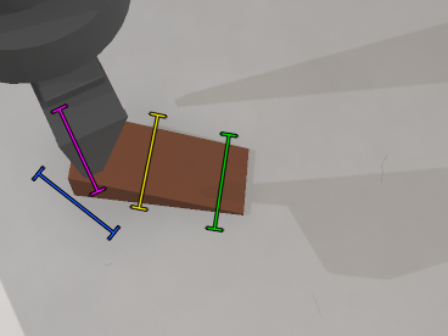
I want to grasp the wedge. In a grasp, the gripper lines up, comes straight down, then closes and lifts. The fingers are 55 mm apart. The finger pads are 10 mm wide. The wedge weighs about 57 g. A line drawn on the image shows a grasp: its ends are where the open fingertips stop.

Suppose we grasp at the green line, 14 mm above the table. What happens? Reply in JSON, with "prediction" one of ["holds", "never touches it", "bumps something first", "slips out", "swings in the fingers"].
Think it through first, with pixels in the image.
Open fingertips: (214, 229) and (229, 134)
Way in: clear.
Between the pads: nothing. They close 5 mm short of it.
Answer: {"prediction": "never touches it"}
